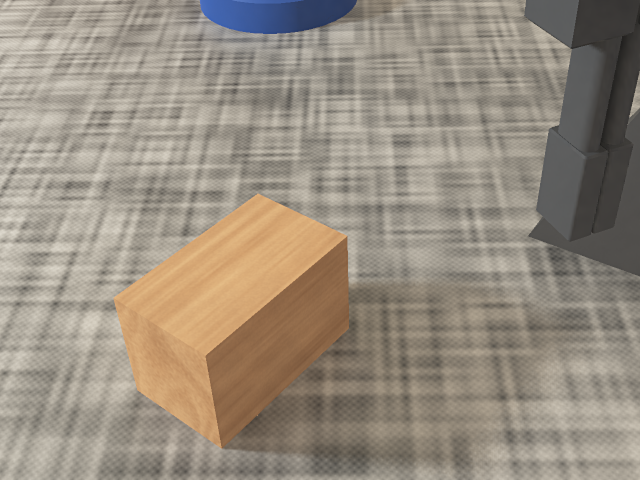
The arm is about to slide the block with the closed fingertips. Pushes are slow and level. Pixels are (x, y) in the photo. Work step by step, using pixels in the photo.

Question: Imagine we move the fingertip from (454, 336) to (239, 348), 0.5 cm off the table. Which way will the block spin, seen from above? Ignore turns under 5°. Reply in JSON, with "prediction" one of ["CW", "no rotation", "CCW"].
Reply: Center of mass: (240, 314)
The line of the push goes through the center of mass.
The fingertip meets that side 41° from head-on, so it slides along it, and the force ends up right of the center of mass.
That turns it counterclockwise.
Answer: {"prediction": "CCW"}
